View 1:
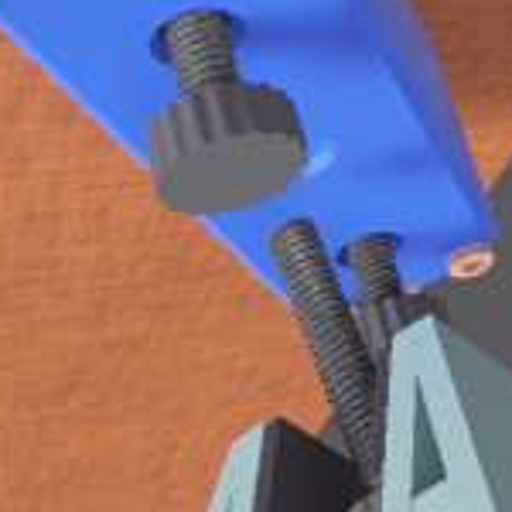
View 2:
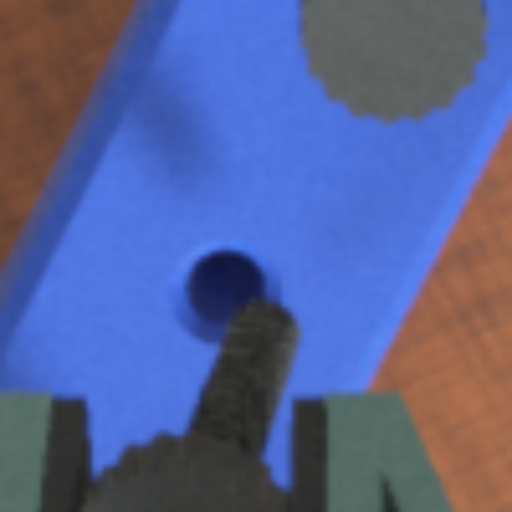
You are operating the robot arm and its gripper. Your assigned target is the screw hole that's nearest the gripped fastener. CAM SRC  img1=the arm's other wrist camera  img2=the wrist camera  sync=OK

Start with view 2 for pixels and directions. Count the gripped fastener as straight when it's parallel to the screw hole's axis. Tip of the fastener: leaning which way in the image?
Right

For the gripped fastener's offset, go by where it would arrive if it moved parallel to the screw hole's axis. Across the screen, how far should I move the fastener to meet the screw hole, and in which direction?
3.4 mm to the left

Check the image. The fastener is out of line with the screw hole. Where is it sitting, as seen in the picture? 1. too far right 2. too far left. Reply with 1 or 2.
1

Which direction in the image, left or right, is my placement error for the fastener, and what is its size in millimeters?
Right, 3.4 mm
